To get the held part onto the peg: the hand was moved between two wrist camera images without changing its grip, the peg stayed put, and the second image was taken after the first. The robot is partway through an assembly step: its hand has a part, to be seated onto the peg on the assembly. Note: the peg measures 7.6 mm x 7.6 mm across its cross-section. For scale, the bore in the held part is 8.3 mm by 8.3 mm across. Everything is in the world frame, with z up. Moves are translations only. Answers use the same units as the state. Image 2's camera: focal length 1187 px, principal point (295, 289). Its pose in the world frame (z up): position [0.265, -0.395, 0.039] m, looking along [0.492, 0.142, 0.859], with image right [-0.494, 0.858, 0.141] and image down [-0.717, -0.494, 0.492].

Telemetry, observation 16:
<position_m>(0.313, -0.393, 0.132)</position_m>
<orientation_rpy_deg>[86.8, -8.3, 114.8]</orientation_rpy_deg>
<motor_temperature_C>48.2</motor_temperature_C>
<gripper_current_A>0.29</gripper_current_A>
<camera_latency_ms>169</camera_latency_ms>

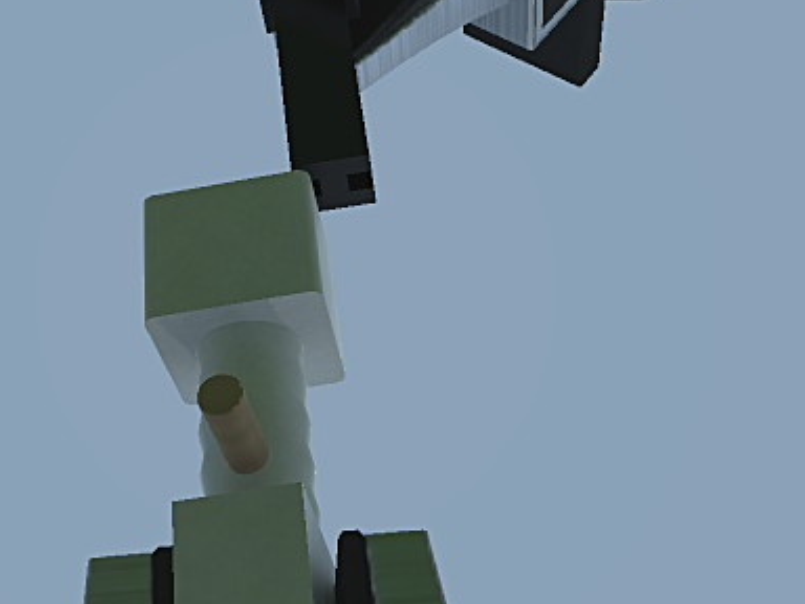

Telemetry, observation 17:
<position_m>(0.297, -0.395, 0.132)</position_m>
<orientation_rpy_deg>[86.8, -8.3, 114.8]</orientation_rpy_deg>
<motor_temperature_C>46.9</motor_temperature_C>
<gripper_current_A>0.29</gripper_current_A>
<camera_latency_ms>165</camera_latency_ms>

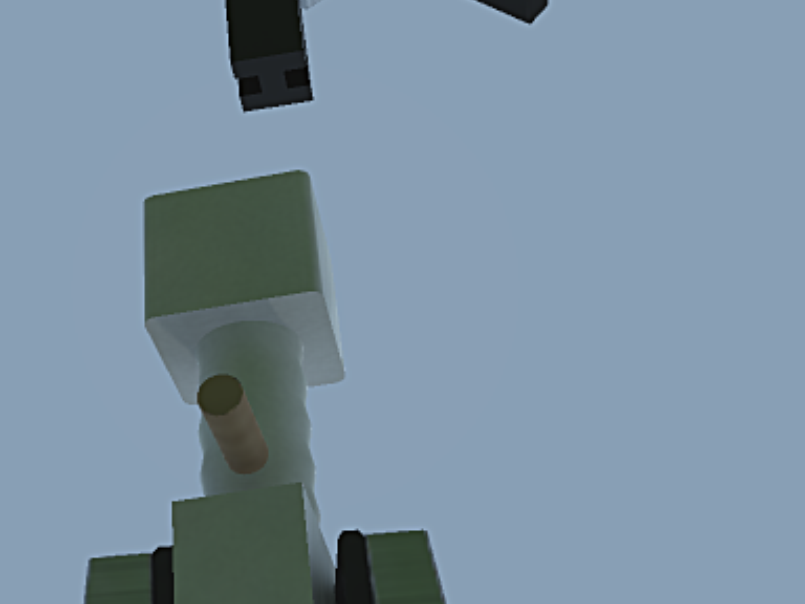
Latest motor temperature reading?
46.9 C
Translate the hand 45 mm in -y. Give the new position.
(0.297, -0.440, 0.132)
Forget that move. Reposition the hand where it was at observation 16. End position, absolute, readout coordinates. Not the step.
(0.313, -0.393, 0.132)
